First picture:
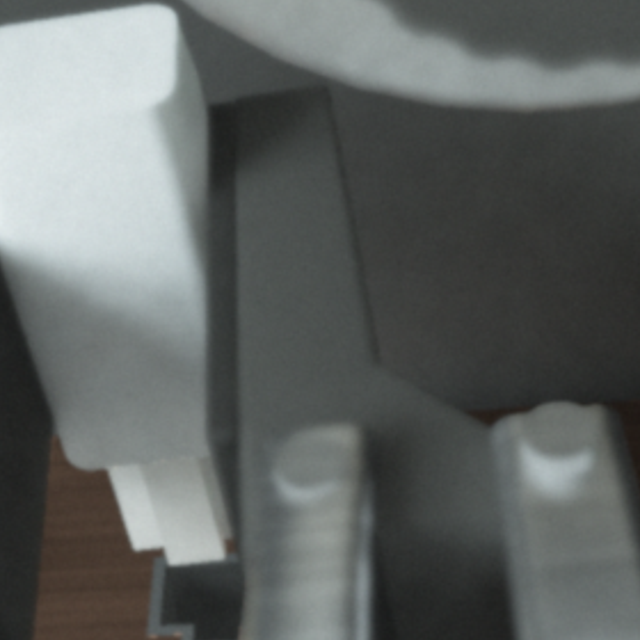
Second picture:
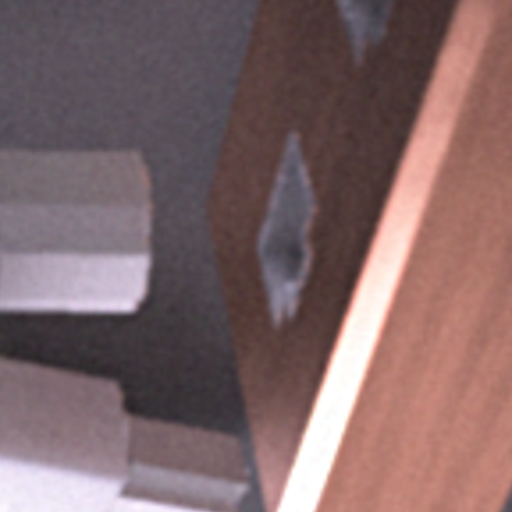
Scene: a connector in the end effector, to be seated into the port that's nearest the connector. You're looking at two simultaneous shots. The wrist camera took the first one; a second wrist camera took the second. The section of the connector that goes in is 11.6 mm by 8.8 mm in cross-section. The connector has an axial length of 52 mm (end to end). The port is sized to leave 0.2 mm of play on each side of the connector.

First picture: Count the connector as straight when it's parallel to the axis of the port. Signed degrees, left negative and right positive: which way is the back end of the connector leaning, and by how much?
-2°

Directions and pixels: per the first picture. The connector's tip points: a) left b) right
b

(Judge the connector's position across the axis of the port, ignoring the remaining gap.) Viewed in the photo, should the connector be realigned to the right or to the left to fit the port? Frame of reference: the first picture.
Right

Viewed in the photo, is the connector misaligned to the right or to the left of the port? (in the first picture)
Left

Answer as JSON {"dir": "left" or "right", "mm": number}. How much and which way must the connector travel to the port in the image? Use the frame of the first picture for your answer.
{"dir": "right", "mm": 0.8}

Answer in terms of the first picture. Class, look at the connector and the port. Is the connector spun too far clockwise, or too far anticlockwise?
anticlockwise
